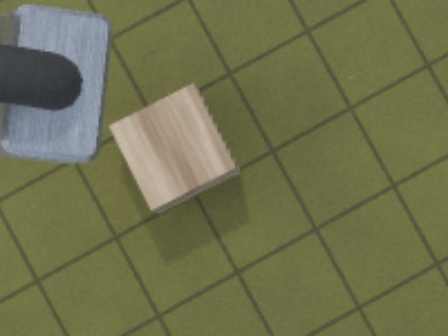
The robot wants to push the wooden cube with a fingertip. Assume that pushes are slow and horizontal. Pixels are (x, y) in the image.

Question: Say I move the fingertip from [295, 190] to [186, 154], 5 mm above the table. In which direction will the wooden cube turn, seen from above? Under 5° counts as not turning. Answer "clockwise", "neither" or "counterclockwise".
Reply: neither

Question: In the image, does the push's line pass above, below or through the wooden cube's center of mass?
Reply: Through it

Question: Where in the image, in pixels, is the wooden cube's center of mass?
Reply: [176, 149]
